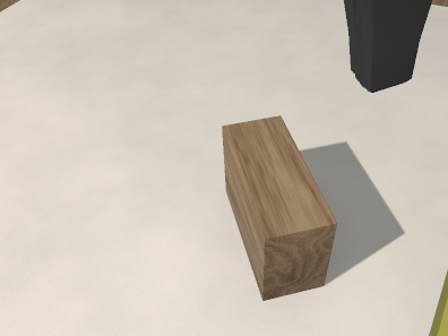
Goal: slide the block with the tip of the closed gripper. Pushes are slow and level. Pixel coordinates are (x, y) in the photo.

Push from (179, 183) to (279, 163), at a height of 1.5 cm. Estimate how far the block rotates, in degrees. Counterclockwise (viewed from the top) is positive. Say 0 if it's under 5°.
-39

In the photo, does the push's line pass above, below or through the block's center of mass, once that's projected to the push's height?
Above it

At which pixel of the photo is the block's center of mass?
(272, 204)

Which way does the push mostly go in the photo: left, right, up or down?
right
